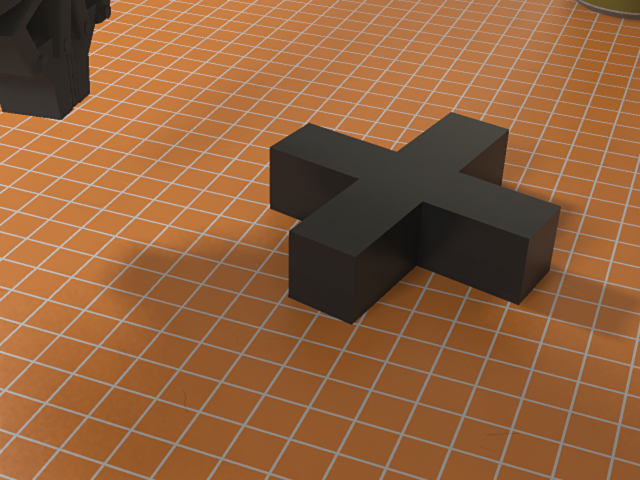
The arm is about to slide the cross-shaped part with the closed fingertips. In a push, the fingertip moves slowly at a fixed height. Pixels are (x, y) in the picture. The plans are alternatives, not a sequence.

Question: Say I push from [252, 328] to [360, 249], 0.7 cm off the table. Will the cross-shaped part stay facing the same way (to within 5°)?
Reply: Yes

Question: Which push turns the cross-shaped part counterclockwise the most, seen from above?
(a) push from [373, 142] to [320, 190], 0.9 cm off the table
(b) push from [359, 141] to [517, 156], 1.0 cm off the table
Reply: (a)
